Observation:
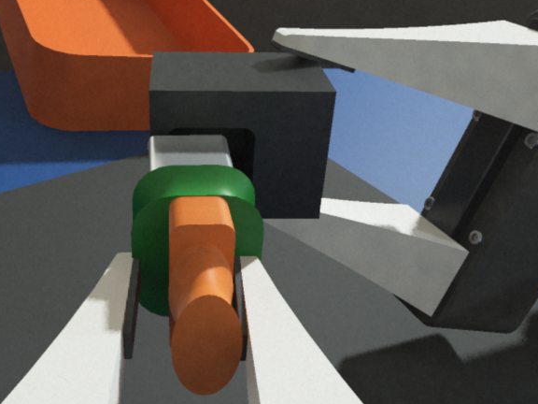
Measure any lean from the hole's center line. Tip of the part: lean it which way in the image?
Right

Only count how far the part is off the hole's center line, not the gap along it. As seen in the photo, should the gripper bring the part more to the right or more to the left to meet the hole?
It should bring it more to the right.

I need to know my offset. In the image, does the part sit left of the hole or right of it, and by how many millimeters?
Left of it, 6 mm

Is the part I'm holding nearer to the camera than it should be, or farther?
It's nearer than it should be.

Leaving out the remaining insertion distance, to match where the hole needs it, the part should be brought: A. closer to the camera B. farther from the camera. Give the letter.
B

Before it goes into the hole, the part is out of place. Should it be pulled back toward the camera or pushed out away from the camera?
Pushed out

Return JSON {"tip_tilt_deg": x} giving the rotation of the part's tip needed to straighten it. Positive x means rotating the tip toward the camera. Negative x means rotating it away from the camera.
{"tip_tilt_deg": -2}

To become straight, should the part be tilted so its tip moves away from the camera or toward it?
It should be tilted so its tip moves away from the camera.

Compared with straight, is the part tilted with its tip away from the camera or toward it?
It's tilted with its tip toward the camera.
